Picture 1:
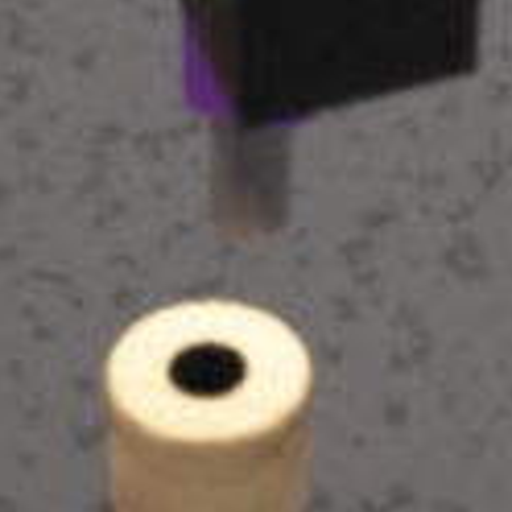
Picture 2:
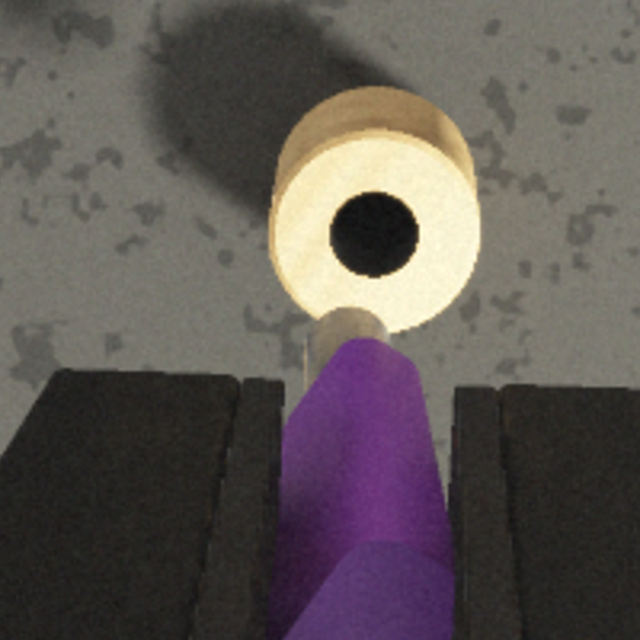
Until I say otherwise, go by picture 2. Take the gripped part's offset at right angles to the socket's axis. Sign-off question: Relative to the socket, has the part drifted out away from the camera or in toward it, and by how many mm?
Out away from the camera, 2.1 mm

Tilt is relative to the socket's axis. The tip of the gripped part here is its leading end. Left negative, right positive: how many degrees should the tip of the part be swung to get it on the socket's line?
2°

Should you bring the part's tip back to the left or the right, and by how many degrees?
The right, 2°

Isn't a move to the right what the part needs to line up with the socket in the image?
Yes

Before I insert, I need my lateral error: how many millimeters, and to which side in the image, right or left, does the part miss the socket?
1.1 mm, left

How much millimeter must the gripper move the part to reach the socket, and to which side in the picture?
1.1 mm to the right

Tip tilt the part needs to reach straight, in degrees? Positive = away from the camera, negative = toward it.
+2°

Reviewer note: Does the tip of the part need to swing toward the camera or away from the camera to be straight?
The tip needs to swing 2° away from the camera.

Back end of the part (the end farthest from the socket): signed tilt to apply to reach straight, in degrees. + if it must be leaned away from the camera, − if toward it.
-2°
